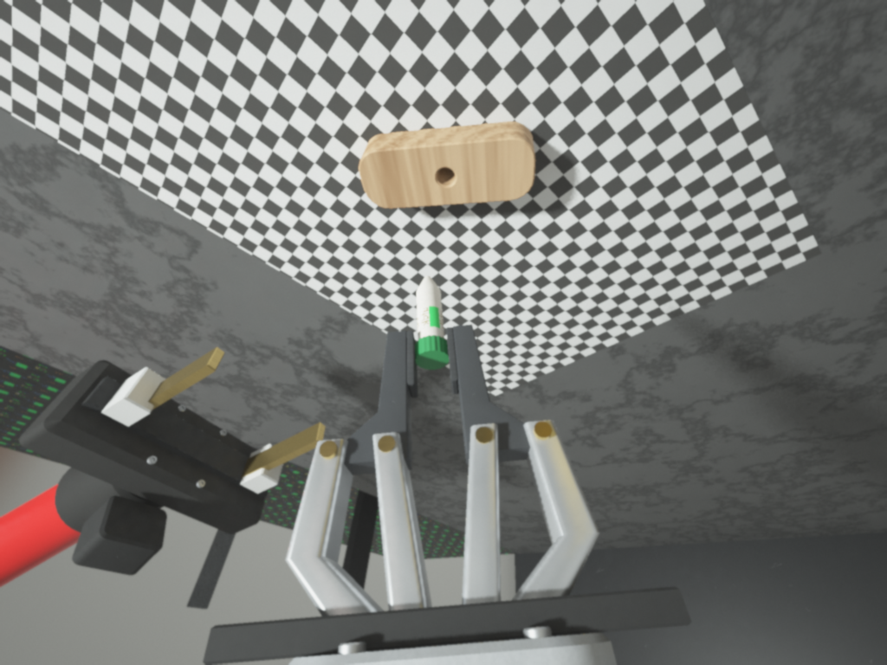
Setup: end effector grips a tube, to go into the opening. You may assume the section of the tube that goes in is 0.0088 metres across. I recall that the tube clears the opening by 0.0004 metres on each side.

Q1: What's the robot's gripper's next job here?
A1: Tilt the tube's tail end 8 deg left, pivoting on its tip. Shift the tube 0.1 cm right and 0.3 cm away from the camera. Then push it straight in.
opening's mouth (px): [445, 177]
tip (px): [427, 277]
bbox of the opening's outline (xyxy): [436, 168, 455, 186]
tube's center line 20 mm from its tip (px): [430, 317]
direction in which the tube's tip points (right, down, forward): [-0.06, -0.78, 0.62]
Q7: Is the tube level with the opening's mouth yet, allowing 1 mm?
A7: no
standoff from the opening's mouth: 7.8 cm
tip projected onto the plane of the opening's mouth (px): [443, 171]
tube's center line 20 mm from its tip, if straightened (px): [421, 317]
